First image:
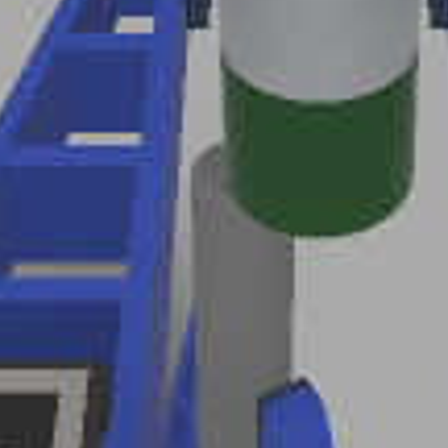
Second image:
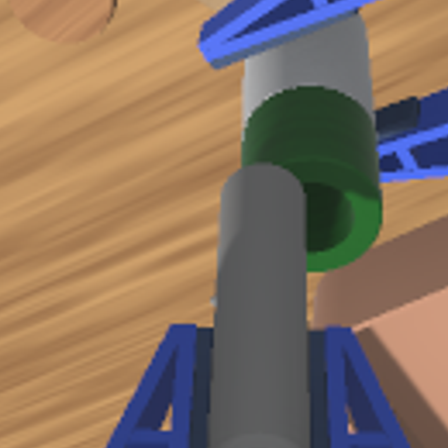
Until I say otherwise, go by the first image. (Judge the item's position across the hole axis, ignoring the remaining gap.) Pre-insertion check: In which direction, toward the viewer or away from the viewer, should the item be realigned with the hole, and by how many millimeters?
Toward the viewer, 3.0 mm
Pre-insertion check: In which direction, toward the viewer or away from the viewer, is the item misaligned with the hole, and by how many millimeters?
Away from the viewer, 3.0 mm
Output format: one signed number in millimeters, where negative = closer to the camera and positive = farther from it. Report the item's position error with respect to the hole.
3.0
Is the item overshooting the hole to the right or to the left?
left
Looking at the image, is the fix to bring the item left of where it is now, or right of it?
The fix is to bring it right.
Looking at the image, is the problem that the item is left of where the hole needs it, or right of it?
It's left of it.
